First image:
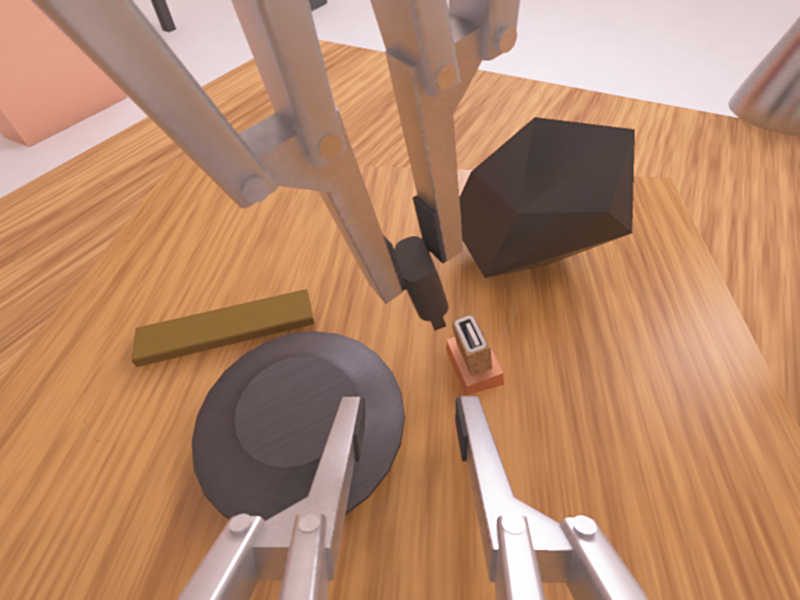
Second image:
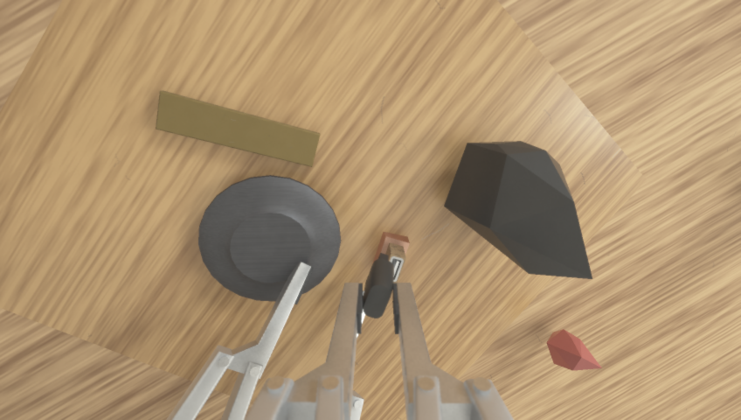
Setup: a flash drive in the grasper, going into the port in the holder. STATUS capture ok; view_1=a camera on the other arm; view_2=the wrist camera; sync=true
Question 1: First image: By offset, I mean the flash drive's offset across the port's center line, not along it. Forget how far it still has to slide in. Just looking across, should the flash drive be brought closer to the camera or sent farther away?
closer

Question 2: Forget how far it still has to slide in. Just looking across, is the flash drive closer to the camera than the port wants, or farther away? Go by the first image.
farther away

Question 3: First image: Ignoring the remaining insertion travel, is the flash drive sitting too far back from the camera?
Yes.

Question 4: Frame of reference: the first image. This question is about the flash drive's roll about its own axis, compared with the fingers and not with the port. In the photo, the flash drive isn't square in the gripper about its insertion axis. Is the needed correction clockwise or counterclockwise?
Counterclockwise

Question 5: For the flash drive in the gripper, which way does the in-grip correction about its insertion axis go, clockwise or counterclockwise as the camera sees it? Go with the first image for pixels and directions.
counterclockwise

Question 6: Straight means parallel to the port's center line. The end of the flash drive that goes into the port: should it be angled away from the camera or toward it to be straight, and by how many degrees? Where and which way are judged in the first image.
Toward the camera, 4°

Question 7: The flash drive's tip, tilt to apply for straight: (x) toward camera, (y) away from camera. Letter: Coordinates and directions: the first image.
x

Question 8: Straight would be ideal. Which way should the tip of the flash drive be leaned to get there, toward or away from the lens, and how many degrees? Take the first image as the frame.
Toward the lens, 4°

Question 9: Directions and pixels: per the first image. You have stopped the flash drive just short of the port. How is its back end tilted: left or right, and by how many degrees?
Left, 3°

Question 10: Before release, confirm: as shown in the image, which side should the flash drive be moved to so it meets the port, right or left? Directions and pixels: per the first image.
Right

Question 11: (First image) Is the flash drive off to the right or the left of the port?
It's off to the left.

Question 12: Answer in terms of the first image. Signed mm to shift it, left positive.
-10.5 mm
